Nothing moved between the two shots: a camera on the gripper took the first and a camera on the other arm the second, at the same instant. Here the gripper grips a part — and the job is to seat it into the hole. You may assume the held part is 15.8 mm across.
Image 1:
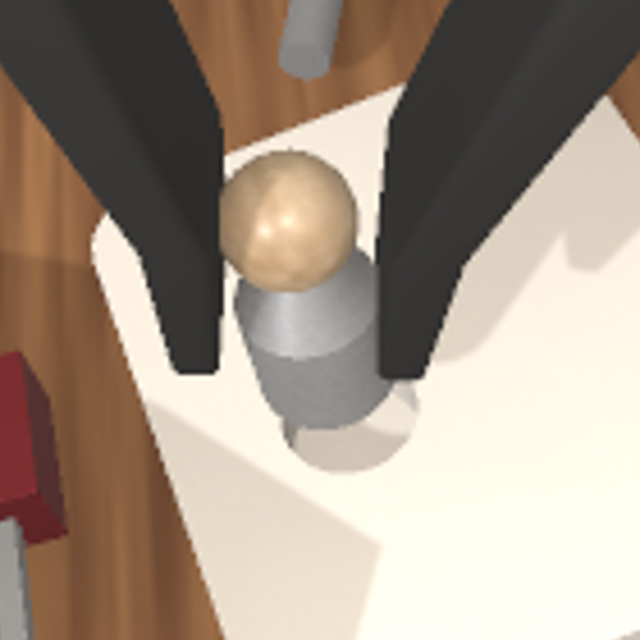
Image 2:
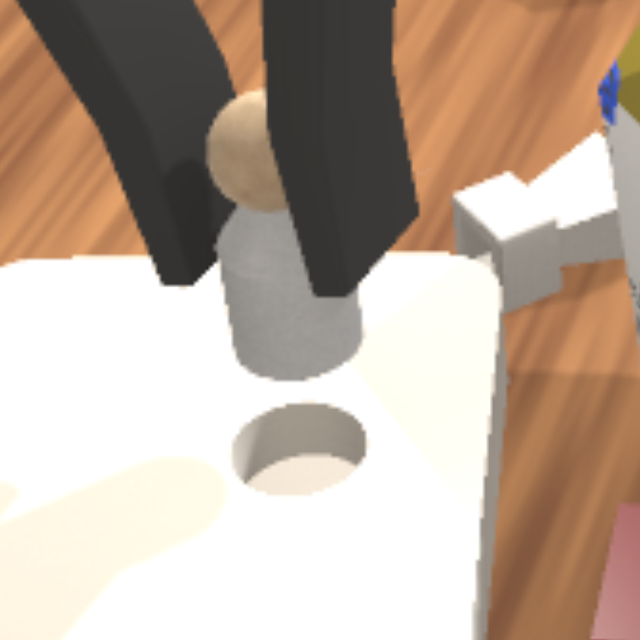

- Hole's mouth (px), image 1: x=348, y=411
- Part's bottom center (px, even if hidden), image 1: x=328, y=371
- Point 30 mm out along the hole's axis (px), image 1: x=304, y=268
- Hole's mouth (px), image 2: x=298, y=448
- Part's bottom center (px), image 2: x=299, y=341
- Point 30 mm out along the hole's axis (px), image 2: x=271, y=254
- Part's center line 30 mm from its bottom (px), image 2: x=266, y=136
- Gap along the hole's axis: 14 mm
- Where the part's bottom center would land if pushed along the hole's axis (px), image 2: x=311, y=432
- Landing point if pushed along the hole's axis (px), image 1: x=348, y=434
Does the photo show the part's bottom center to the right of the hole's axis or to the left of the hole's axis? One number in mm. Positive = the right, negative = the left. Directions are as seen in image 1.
-1
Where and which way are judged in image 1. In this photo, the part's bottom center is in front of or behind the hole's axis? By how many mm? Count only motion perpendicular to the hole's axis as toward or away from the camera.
In front, 3 mm
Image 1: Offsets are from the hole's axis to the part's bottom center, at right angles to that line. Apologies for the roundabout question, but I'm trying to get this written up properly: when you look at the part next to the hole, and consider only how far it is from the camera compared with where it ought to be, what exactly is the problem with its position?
It's too close to the camera
